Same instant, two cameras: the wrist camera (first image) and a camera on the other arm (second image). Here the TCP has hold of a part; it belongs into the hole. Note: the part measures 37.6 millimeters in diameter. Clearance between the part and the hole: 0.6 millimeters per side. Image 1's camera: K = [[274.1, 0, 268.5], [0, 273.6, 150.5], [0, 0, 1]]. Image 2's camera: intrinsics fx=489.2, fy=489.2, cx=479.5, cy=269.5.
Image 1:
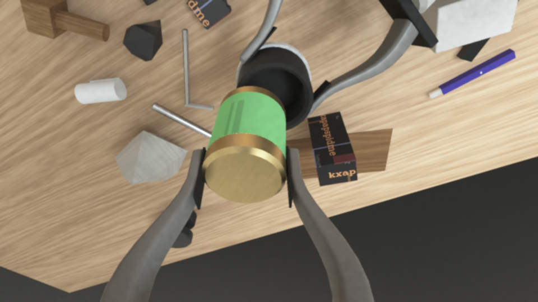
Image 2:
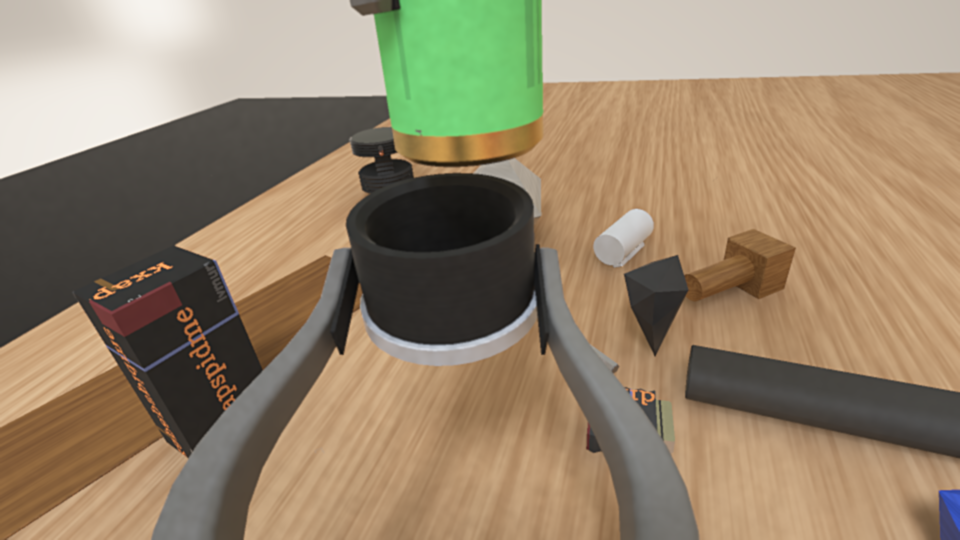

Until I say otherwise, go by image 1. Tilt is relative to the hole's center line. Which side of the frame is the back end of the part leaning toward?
Left
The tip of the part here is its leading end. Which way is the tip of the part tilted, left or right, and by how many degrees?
Right, 2 degrees
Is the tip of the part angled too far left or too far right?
Too far right
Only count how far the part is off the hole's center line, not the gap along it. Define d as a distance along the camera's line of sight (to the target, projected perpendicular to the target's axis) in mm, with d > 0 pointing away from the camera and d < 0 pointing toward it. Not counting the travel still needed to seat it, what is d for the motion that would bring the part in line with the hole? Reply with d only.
-1.5
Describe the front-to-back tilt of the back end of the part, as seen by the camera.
Leaning away from the camera
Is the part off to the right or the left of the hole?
It's off to the left.
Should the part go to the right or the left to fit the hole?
It should go to the right.
